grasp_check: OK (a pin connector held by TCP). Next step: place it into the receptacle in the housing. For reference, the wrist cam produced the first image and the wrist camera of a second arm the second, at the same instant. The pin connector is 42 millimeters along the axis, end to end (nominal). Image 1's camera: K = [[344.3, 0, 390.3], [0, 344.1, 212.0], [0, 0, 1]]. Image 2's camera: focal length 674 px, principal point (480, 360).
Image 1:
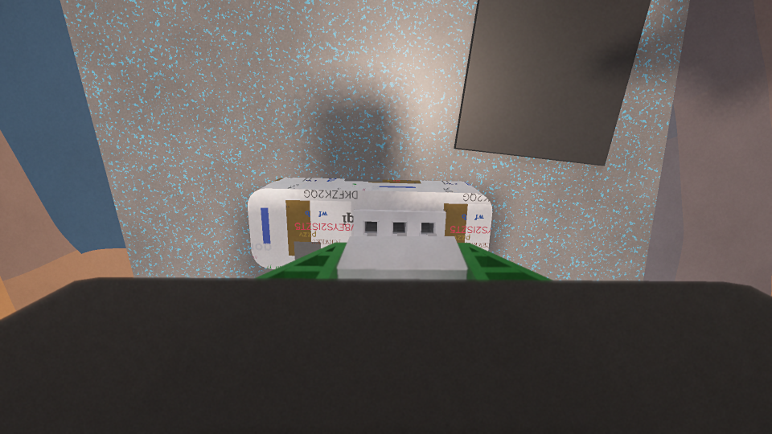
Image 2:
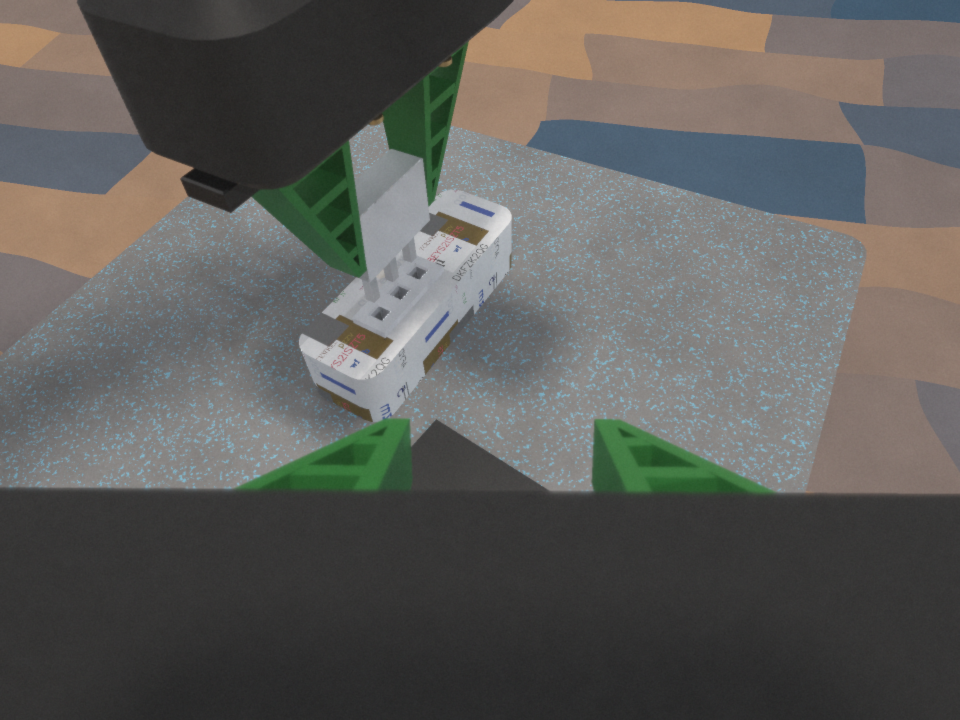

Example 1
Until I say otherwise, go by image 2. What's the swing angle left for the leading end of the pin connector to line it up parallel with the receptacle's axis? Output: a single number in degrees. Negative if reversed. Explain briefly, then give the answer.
Leading end at (392, 277)
30 mm back along its center line: (380, 212)
If it were straight, that would be at (379, 214)
The difference has a component of 1.2 px right
At about 3.0 px/mm, that's 1.2 / 3.0 = 0.4 mm
Its rear end leans asin(0.4 / 30) = 1° that way, so its leading end points left
Answer: -1
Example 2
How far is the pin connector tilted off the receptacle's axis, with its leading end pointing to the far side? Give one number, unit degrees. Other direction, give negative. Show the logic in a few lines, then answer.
If it were straight, the pin connector would be seen about 45° from end-on
It's seen about 48° from end-on
Its rear end leans 48 - 45 = 3° to the far side, so its leading end points to the near side
Answer: -3
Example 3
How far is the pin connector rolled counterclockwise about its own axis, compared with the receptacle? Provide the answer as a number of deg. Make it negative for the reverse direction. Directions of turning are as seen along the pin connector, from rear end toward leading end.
+2
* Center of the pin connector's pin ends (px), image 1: (401, 237)
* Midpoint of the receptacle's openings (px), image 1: (399, 228)
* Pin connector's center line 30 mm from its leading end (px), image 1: (401, 270)
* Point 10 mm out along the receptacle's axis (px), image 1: (400, 236)
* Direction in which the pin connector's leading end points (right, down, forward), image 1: [0.03, -0.29, 0.96]
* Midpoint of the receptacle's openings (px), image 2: (399, 291)
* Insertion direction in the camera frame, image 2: [0.04, 0.61, 0.79]
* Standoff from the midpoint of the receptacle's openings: 7.3 mm
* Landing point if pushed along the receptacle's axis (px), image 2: (395, 291)
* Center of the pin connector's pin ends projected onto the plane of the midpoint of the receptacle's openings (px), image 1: (401, 231)
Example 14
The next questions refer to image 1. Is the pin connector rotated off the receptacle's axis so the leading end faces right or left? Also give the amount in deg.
Right, 2 deg
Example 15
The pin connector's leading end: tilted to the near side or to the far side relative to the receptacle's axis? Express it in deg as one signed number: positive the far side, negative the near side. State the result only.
-1
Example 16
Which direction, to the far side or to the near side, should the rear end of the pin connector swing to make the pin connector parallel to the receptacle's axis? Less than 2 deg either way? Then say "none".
none
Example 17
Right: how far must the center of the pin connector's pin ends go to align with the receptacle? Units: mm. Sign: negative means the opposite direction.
-0.6
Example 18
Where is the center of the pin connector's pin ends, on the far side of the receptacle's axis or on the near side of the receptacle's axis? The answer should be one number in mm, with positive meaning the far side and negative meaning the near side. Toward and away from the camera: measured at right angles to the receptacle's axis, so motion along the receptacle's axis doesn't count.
+1.4
